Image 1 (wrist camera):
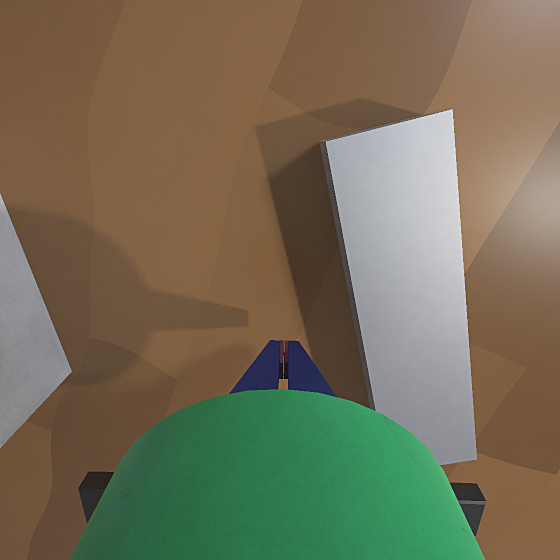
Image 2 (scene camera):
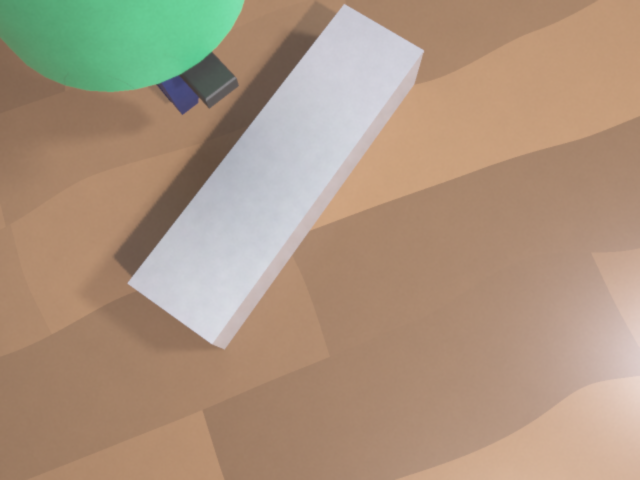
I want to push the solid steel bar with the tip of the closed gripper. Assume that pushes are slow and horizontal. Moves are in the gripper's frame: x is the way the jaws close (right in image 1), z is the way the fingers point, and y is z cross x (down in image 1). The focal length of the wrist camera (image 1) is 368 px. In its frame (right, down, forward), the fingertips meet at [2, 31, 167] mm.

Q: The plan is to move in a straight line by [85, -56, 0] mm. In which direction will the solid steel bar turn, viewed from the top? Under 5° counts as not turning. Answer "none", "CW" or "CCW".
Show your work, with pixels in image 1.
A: The push goes from [284, 348] to [501, 230].
In image 1, it goes mostly right.
The center of mass is at [403, 310]. Projected to the push's height, it's at [410, 321].
The push's line passes above the center of mass.
Pushing right, above the center of mass, turns it clockwise.
Answer: CW
